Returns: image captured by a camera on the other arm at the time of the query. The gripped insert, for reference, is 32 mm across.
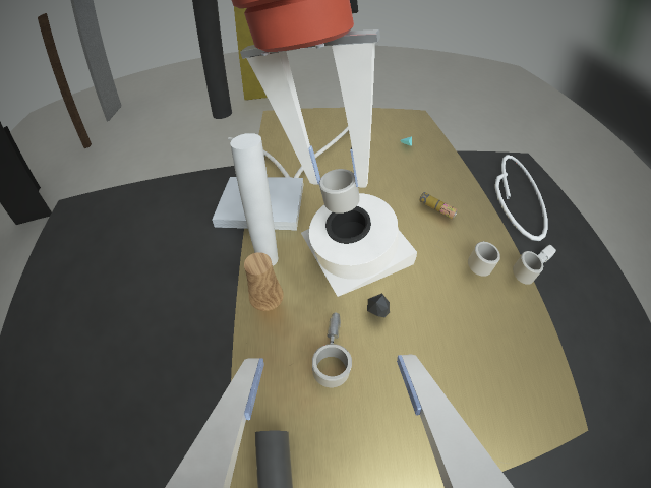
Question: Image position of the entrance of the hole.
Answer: (347, 222)
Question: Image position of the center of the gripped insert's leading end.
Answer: (341, 200)
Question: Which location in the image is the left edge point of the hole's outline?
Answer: (330, 226)
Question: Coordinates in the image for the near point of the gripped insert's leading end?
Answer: (344, 212)
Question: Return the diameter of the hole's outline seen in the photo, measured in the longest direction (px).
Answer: 35 px
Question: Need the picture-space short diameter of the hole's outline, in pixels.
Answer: 28 px
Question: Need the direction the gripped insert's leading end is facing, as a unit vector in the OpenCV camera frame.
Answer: [0.20, 0.61, 0.77]
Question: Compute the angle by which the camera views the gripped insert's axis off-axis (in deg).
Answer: 46.9°
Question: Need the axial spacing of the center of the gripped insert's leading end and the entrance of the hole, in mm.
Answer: 39.1 mm
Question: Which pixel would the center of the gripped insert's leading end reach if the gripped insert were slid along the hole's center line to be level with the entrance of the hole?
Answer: (348, 226)
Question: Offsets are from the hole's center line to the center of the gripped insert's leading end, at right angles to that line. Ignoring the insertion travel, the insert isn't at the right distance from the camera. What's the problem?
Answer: It's too close to the camera.
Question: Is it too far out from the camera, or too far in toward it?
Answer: Too far in toward the camera, 5.2 mm.
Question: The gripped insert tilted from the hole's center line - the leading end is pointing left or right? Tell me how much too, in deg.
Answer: Left, 1.5°
